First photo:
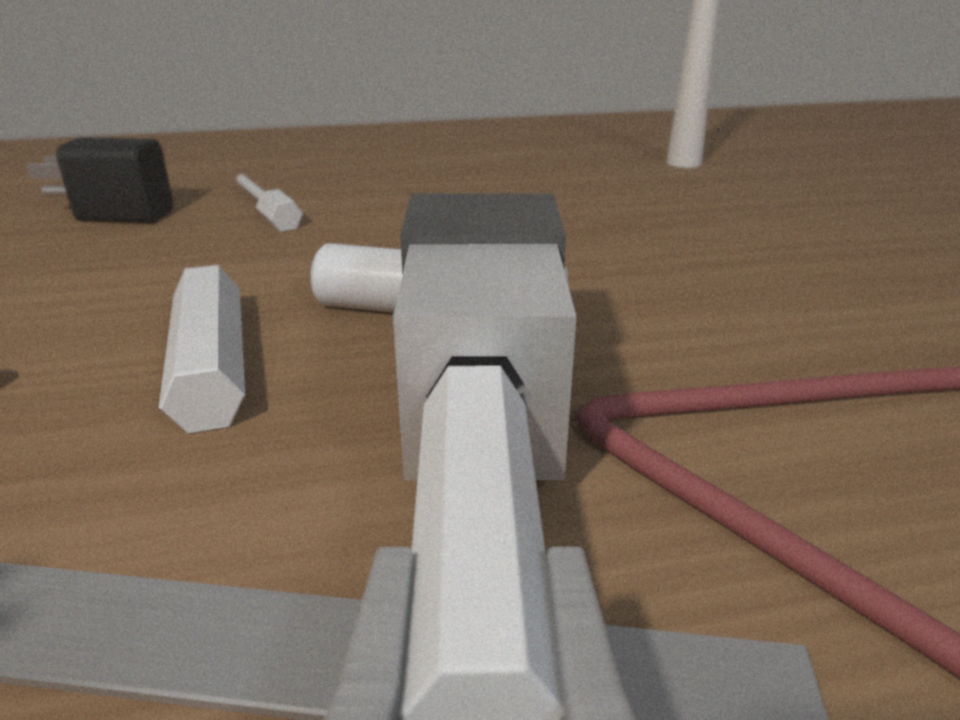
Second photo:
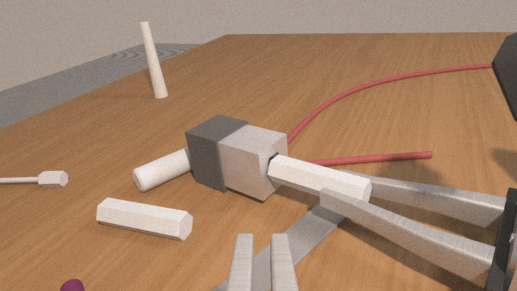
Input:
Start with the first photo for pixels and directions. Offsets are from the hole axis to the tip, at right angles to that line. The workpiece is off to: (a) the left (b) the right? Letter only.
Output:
a

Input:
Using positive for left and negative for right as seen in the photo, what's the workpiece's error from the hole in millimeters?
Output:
+1.0 mm

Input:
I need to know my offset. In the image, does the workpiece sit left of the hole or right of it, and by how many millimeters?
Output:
Left of it, 1.0 mm

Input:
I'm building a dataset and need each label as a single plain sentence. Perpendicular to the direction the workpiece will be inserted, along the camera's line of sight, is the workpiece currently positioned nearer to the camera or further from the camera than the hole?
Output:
It is positioned further from the camera.

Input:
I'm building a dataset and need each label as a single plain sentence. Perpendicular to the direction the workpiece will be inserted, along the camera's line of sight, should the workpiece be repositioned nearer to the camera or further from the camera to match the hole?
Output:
It should be repositioned nearer to the camera.

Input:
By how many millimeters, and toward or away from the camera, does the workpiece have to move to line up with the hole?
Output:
0.7 mm toward the camera.
